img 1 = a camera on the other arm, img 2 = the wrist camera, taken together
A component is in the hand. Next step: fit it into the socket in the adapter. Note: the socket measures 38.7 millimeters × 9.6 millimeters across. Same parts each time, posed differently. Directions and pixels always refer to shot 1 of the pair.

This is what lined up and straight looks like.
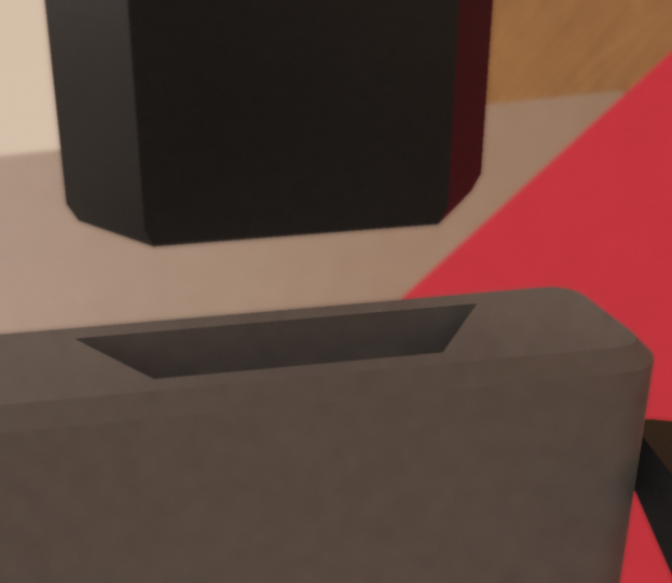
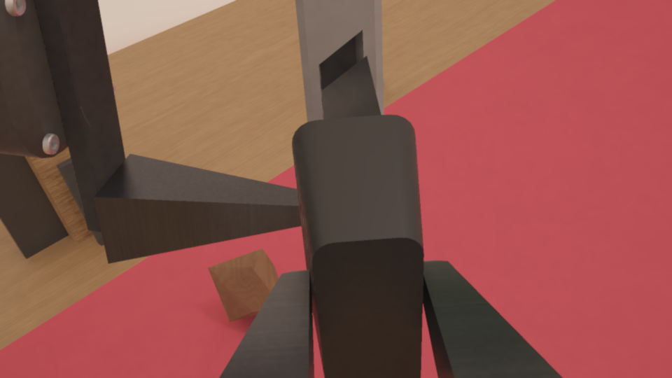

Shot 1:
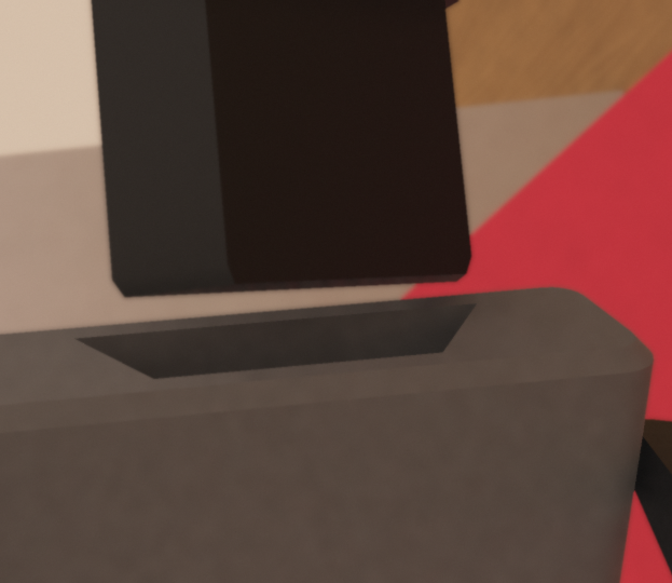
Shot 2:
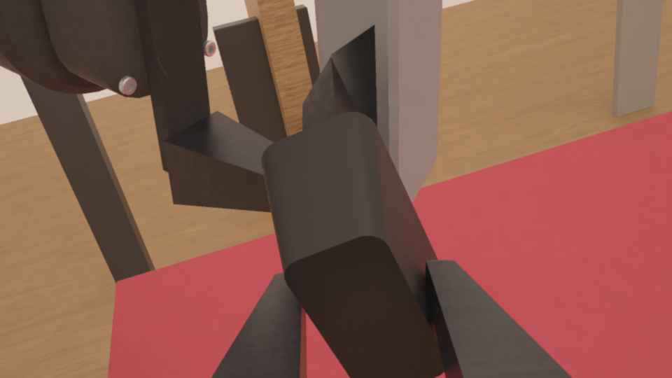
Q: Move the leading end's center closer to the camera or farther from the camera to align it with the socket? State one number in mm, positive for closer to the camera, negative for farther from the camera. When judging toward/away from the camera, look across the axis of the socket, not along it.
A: 1
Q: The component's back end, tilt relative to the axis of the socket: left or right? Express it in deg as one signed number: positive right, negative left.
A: -5.0
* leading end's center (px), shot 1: (331, 284)

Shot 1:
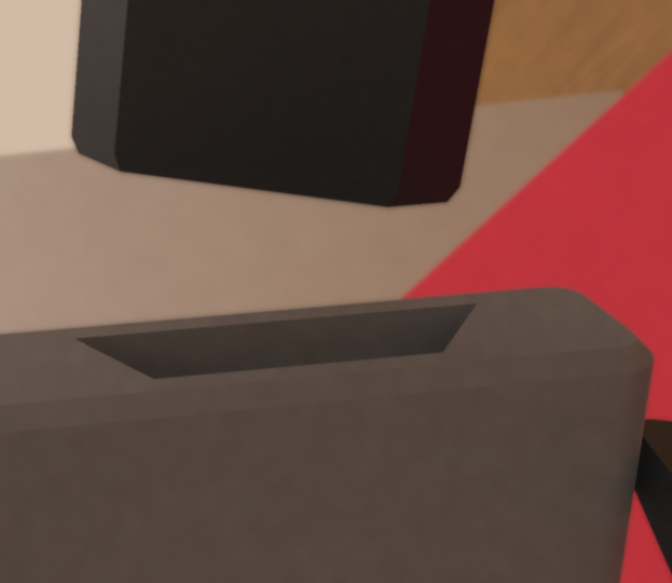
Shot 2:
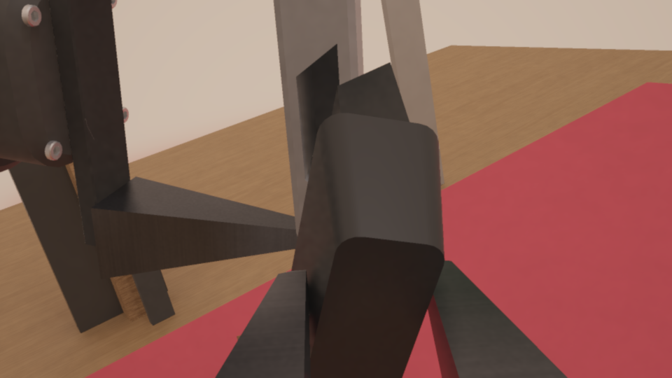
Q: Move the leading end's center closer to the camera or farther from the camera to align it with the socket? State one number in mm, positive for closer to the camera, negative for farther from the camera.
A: 6
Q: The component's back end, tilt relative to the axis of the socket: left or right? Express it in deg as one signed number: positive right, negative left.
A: 8.6
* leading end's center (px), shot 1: (256, 183)
